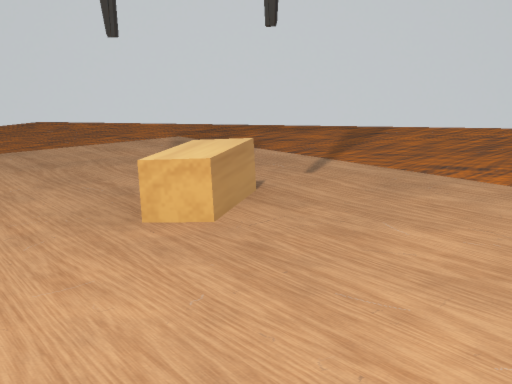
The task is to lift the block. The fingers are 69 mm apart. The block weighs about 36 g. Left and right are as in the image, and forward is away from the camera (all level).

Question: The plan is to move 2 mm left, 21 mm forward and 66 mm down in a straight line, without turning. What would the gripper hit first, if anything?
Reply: Nothing
